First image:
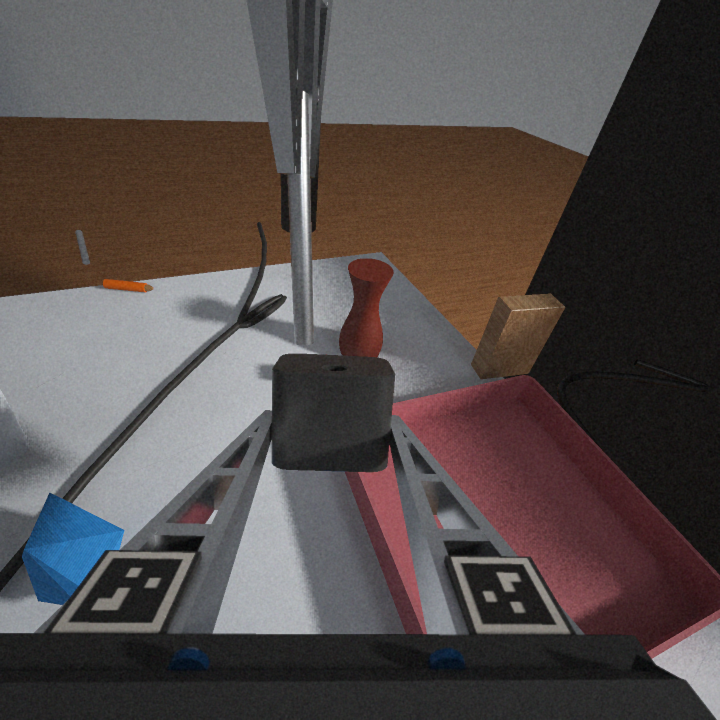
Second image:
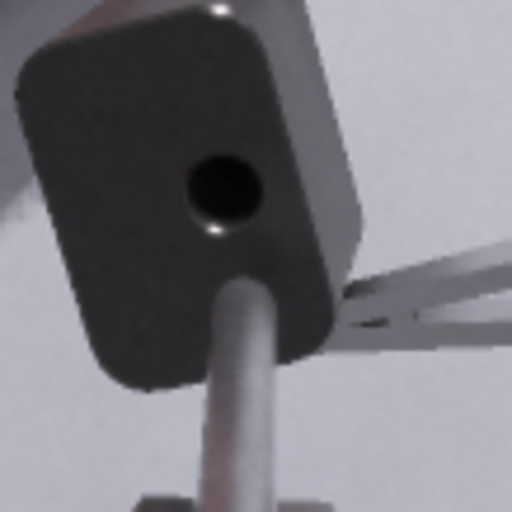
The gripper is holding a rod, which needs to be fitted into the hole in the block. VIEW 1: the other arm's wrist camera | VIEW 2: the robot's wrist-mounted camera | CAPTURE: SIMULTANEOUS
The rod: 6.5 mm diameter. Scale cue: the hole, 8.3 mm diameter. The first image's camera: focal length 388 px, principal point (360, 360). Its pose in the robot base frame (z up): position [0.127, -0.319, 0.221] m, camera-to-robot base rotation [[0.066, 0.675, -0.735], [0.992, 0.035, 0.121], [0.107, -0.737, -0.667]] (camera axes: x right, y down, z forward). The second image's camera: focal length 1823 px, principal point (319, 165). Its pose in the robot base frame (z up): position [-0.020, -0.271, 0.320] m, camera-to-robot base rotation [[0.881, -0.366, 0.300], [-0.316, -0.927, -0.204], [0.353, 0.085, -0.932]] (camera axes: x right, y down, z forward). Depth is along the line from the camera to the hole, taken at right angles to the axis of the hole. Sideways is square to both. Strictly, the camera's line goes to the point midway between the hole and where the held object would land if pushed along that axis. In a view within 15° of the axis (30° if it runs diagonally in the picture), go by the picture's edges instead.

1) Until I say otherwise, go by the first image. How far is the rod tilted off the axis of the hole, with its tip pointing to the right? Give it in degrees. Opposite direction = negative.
3
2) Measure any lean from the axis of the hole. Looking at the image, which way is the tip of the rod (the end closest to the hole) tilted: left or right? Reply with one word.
right
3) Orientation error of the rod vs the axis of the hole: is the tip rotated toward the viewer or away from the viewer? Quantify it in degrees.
8° away
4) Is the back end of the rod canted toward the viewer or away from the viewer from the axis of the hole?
Toward
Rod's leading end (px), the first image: (304, 342)
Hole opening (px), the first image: (334, 367)
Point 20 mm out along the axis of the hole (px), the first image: (337, 309)
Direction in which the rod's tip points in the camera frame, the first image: [-0.02, 0.93, 0.36]
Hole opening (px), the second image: (223, 193)
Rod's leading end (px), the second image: (243, 307)
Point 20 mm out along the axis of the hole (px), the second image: (189, 247)
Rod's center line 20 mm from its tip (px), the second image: (241, 377)
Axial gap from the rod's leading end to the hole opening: 8.4 mm
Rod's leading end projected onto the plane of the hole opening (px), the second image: (255, 282)
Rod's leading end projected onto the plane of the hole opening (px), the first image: (303, 366)
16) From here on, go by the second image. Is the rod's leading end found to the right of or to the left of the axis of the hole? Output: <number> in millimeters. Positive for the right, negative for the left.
7.9
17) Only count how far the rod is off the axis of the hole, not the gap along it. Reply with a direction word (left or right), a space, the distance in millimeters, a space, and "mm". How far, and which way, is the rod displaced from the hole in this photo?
right 7.9 mm
